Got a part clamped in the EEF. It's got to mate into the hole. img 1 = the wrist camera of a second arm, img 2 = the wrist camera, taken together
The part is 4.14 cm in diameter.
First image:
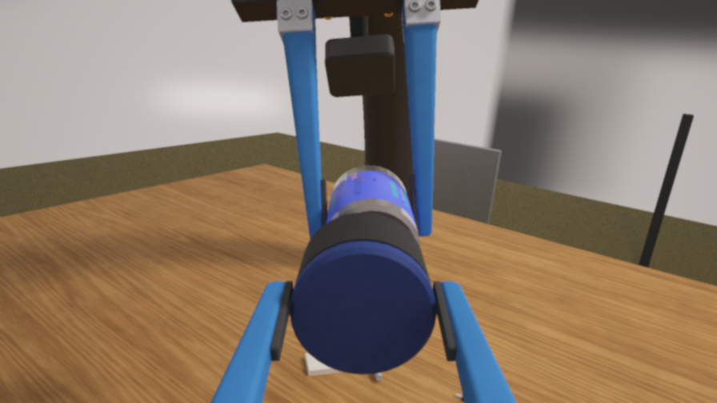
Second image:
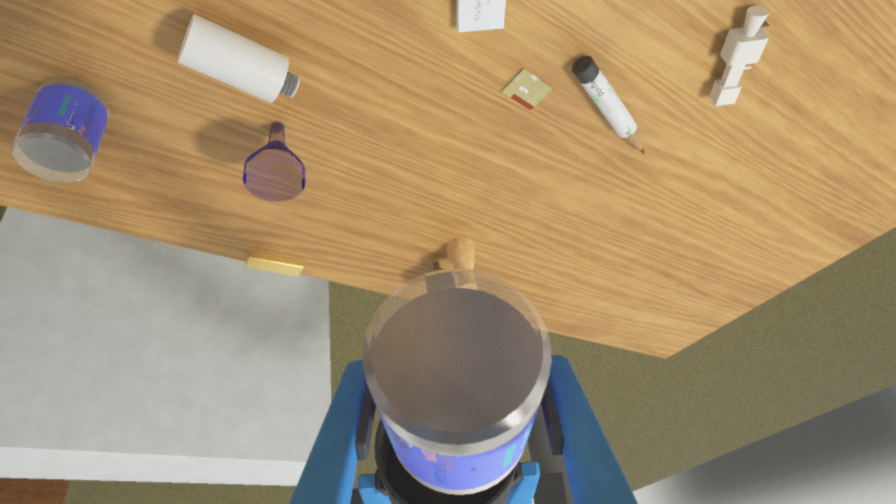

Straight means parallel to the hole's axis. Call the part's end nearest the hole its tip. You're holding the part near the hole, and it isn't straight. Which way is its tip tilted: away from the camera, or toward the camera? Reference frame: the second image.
away

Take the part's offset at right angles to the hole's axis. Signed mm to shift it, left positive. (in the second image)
3.9 mm

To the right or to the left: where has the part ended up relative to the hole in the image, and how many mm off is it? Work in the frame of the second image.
To the right, 3.9 mm

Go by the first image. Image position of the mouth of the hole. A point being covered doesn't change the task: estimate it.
[362, 269]

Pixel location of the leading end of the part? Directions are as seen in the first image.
[372, 251]

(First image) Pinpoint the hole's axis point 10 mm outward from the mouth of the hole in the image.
[362, 257]

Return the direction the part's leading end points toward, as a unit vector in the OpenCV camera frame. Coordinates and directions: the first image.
[0.01, 0.38, -0.93]

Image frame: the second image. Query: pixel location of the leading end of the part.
[458, 422]

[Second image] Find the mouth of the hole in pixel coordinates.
[446, 441]

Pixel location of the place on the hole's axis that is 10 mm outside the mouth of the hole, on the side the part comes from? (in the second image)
[446, 431]

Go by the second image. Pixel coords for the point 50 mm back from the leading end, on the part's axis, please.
[456, 357]

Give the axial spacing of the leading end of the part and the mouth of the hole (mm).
16.5 mm

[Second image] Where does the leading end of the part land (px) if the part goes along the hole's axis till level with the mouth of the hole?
[458, 440]

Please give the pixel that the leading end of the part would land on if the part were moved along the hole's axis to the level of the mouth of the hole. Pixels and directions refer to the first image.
[372, 269]

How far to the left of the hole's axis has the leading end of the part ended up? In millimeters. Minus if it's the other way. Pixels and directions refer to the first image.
-3.9

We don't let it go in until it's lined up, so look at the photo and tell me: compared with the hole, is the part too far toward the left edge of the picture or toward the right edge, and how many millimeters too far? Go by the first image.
Toward the right edge, 3.9 mm
